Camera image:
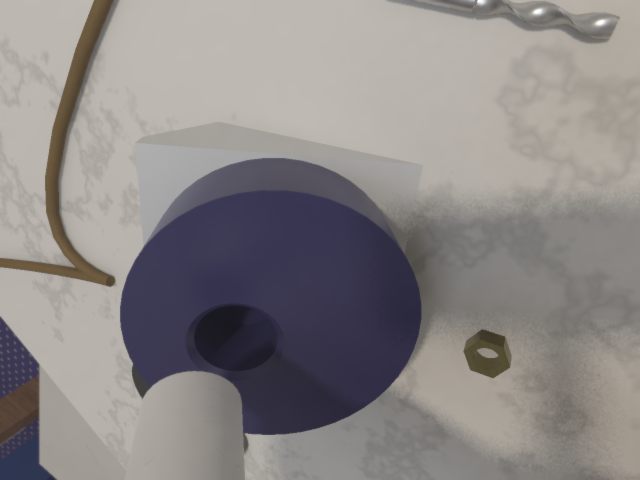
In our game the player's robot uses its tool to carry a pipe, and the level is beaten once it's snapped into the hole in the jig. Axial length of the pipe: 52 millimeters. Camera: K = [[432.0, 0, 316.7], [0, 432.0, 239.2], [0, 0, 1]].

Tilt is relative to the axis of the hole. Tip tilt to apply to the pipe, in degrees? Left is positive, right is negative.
-6.5°
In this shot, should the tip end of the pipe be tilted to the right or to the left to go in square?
It should be tilted to the right.
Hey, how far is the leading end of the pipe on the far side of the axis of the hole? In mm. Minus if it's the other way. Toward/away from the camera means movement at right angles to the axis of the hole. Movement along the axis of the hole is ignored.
-0.3
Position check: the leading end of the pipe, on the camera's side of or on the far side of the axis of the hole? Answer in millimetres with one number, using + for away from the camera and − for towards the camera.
-0.3
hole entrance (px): (235, 344)
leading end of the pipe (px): (192, 408)
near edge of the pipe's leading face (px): (198, 371)
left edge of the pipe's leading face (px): (140, 407)
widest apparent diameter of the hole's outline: 84 px
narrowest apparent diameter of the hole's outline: 66 px
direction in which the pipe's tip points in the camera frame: [-0.19, -0.45, 0.87]
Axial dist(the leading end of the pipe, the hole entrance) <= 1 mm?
no
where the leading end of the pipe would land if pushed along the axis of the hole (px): (208, 339)
